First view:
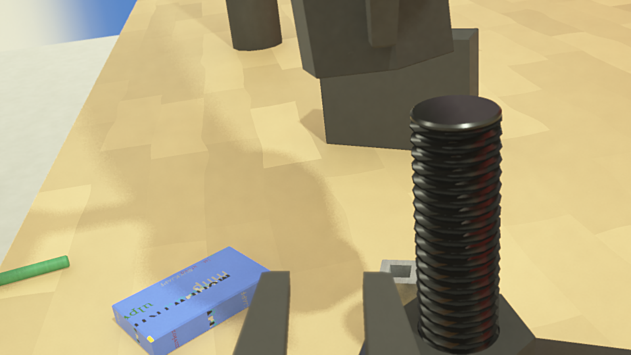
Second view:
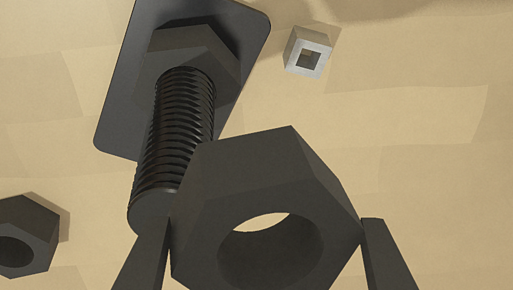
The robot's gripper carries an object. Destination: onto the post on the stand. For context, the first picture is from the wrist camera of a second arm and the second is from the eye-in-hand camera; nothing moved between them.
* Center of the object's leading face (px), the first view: (375, 61)
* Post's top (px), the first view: (455, 108)
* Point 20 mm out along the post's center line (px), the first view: (454, 30)
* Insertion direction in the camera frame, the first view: [0.11, 0.90, 0.43]
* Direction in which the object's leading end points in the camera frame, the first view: [0.17, 0.94, 0.29]
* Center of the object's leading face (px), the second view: (254, 196)
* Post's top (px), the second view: (167, 220)
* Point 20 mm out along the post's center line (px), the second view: (159, 277)
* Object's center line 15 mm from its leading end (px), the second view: (265, 237)
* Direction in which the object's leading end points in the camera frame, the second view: [-0.18, -0.55, 0.82]
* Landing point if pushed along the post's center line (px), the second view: (253, 175)
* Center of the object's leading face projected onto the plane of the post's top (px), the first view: (376, 88)
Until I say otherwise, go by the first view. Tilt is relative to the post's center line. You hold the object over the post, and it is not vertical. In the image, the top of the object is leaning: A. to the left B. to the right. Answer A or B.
A
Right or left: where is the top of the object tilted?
left
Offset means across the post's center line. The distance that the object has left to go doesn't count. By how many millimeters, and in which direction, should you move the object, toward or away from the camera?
20.5 mm toward the camera
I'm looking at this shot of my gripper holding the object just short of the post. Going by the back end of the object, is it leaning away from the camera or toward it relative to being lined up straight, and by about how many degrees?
Away from the camera, 8°
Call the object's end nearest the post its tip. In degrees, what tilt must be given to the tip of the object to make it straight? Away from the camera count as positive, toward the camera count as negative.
+8°
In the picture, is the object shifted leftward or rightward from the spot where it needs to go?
It's shifted leftward.
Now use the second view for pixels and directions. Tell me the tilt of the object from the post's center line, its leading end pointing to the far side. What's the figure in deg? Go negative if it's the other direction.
4
